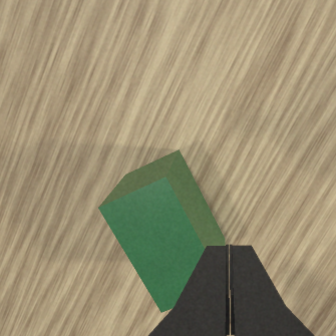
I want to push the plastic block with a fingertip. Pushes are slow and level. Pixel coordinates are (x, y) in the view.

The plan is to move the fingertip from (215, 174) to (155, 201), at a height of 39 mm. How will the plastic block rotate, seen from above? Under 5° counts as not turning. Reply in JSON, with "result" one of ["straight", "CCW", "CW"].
{"result": "CCW"}
